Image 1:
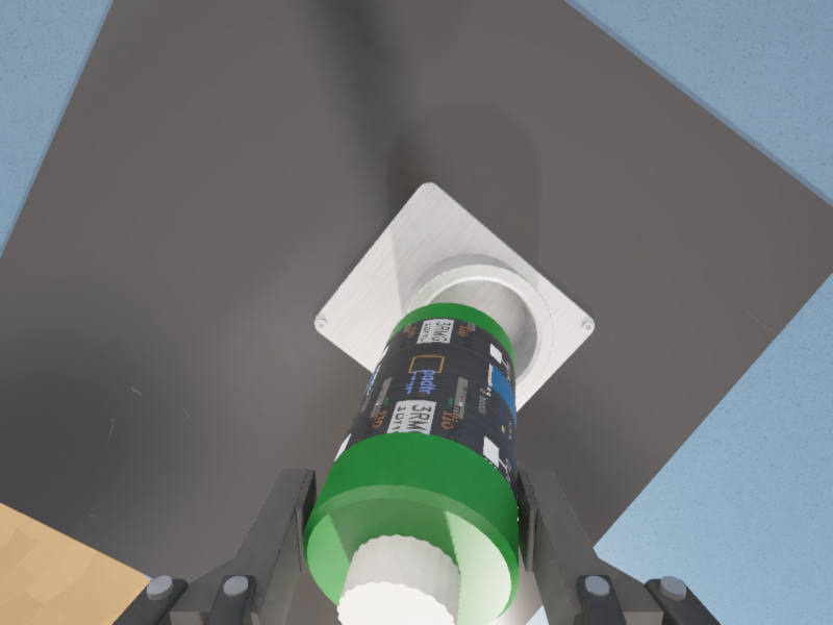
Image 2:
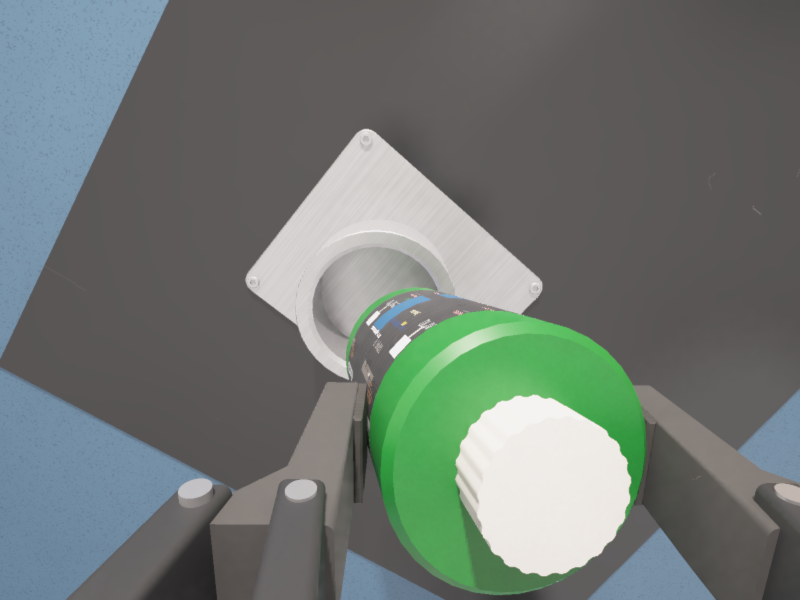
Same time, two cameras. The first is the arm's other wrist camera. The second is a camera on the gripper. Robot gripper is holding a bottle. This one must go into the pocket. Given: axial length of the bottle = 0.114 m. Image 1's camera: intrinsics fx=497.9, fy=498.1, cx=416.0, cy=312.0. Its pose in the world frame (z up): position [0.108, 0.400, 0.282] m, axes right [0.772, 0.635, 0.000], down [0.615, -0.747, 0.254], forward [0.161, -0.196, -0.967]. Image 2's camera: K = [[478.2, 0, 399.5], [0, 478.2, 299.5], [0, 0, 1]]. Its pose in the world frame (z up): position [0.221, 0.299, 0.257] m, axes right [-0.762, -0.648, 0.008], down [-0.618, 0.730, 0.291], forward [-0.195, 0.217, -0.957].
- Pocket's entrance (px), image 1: [477, 340]
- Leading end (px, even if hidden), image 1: [449, 358]
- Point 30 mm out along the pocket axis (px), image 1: [485, 360]
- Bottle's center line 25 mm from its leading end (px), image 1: [442, 392]
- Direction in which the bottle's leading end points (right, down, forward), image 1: [0.17, -0.44, 0.88]
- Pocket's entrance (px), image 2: [376, 311]
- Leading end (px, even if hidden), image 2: [414, 355]
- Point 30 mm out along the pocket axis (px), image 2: [373, 334]
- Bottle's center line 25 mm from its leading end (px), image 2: [429, 370]
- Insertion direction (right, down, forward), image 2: [-0.01, -0.29, 0.96]
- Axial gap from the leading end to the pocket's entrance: 40.5 mm
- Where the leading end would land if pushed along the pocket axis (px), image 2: [411, 321]
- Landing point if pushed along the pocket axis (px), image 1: [444, 331]
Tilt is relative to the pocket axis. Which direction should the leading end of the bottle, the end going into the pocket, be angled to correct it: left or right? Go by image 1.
left
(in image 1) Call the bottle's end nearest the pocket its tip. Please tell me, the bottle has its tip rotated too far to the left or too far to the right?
Too far to the right.
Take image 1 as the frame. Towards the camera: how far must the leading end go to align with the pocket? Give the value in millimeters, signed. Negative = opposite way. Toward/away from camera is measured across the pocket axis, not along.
-9.4
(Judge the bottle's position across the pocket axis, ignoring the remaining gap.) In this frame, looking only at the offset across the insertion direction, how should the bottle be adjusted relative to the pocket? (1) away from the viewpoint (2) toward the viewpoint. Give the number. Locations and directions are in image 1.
1
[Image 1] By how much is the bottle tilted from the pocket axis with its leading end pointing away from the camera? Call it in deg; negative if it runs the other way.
-8.6
